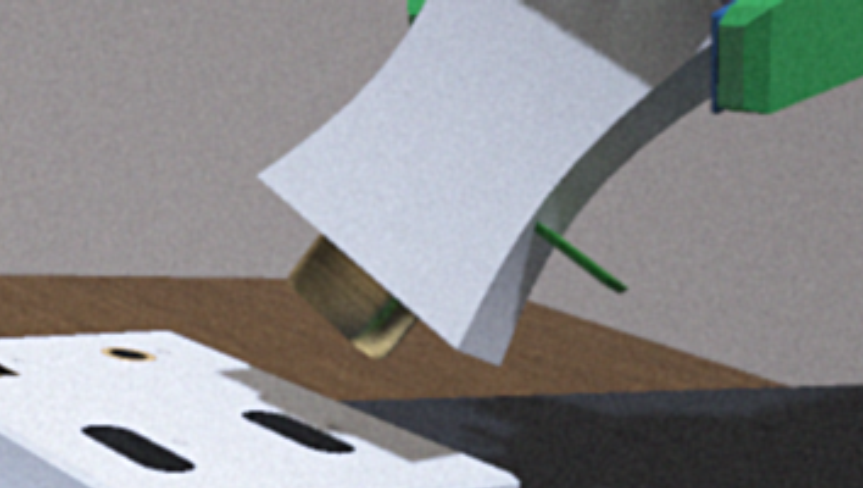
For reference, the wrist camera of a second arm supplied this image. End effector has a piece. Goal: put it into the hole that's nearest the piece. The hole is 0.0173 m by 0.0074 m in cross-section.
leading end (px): (333, 319)
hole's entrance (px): (297, 431)
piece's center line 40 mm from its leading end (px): (575, 17)
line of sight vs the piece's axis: 81°
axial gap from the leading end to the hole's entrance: 14.3 mm
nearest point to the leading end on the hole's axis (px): (321, 318)
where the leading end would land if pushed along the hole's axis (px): (309, 431)
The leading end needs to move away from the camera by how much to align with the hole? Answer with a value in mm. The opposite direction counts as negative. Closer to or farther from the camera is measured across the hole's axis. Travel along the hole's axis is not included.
-0.9
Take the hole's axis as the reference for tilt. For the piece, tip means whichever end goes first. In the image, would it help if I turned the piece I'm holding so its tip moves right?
Yes
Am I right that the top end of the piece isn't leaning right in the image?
No
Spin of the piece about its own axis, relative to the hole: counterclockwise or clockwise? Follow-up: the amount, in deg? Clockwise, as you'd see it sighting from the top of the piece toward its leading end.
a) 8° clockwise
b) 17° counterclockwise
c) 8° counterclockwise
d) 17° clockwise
c
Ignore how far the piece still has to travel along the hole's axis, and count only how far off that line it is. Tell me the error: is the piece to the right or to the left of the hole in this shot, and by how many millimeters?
To the right, 1.4 millimeters
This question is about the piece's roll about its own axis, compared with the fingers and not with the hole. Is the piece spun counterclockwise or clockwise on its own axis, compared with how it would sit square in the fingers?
counterclockwise
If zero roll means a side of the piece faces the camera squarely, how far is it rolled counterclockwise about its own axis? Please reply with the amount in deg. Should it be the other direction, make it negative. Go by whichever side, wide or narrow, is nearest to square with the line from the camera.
-29
